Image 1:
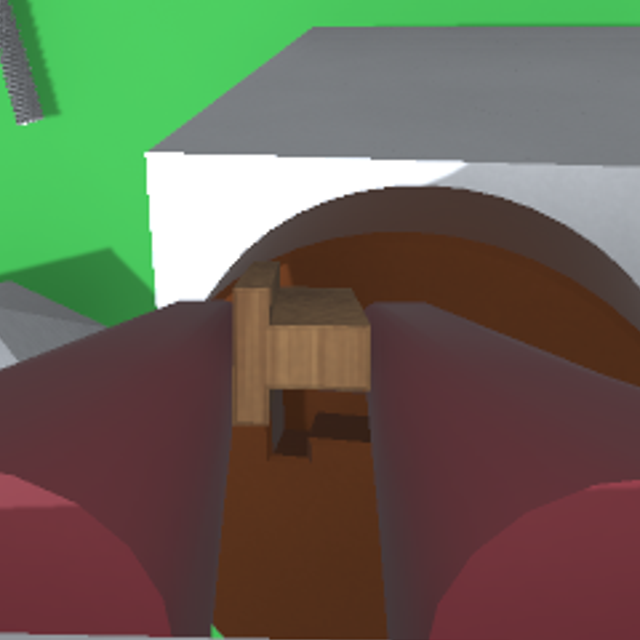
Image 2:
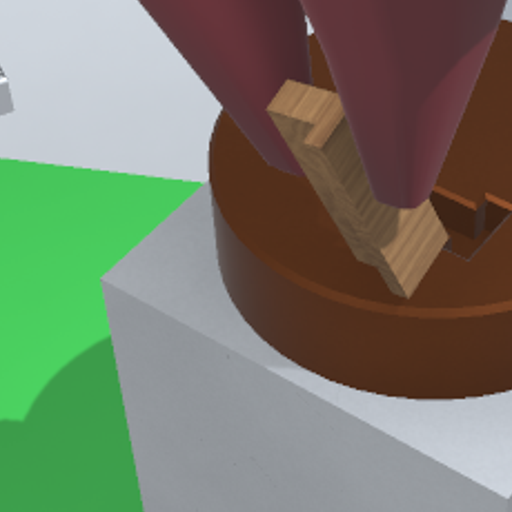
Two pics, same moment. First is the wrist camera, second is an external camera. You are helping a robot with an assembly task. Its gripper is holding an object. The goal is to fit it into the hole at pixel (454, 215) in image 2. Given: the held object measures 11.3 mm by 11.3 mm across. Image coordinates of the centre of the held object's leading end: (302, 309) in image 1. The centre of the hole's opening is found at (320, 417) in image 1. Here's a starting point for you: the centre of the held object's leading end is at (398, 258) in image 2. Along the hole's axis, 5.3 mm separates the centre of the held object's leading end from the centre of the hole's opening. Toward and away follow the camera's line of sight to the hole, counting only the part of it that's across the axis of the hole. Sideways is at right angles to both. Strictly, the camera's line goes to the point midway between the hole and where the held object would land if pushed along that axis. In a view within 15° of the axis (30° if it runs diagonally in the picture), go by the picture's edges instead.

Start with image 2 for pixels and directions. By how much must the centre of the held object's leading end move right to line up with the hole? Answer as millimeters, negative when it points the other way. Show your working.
Tip at (398, 258), hole at (454, 215)
Gap along the axis ≈ 5.3 mm
Pushed straight in, it lands at (397, 283)
Its miss has a component of 53.9 px left
Scale that way ≈ 6.65 px/mm
Offset = 53.9 / 6.65 = 8.1 mm
Final answer: 8.1
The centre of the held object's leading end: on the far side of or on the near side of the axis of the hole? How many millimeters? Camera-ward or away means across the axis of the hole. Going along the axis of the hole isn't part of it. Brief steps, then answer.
Image 2: tip at (398, 258), hole at (454, 215)
Image 1: tip at (302, 309), hole at (320, 417)
Let g be the gap along the axis, d the offset away from image 2's camera, and s the offset to the right in image 2
s ≈ -8.1 mm
In image 2 it looks -6.7 mm out along the axis: 0.71 g + 0.7 d + 0.02 s = -6.7
In image 1 it looks -6.3 mm across the axis (right is positive): 0.77 d - 0.63 s = -6.3
Solving: g = 5.4 mm, d = -14.8 mm
Final answer: 14.8 mm to the near side
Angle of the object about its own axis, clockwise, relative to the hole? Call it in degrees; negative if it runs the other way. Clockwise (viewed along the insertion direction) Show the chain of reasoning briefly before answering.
Across its tip, its midline runs from (378, 288) to (417, 228)
Matched to the hole, that would run from (378, 288) to (417, 228)
So it's rolled about 0°
Final answer: 0
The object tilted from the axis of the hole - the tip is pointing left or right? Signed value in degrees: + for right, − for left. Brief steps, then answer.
Tip at (398, 258)
30 mm back along its center line: (325, 131)
If it were straight, that would be at (401, 99)
The difference has a component of 74.0 px left
At about 7.65 px/mm, that's 74.0 / 7.65 = 9.7 mm
Its tail end leans asin(9.7 / 30) = 19° that way, so its tip points right
Final answer: 19
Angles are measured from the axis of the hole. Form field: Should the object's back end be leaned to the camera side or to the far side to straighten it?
The back end should be leaned 9° to the far side.
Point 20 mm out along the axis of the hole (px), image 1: (285, 508)
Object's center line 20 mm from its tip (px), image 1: (301, 332)
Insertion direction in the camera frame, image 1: [0.23, -0.31, 0.92]
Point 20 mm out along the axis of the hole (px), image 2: (460, 116)
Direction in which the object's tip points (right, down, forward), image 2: [0.34, 0.51, 0.79]
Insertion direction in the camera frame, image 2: [0.01, 0.65, 0.76]
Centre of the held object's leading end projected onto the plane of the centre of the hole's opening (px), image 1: (310, 292)
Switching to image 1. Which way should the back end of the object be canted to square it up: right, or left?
It should be canted left.
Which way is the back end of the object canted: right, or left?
It's canted right.
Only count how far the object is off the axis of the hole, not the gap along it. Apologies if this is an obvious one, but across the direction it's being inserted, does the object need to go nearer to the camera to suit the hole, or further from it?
further
